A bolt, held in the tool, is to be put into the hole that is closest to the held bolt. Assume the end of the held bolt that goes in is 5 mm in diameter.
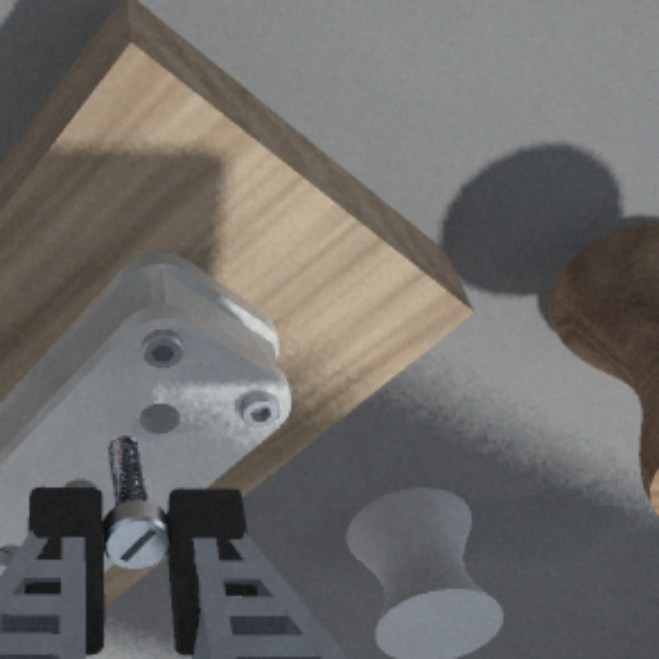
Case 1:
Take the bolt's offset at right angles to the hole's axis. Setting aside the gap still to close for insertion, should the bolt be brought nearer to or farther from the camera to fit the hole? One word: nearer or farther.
nearer
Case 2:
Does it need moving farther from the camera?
No.
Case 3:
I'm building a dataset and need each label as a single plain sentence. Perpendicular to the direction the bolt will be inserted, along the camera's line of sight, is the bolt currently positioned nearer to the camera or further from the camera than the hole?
It is positioned further from the camera.
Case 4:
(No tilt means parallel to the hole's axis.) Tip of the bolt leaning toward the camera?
No
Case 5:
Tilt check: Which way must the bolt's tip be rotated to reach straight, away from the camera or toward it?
The tip must be rotated 8° toward the camera.
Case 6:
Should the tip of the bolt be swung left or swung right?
It should be swung right.
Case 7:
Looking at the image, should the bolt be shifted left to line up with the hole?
No
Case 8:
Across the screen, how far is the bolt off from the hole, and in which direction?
6 mm to the left
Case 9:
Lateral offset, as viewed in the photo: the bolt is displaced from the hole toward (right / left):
Left
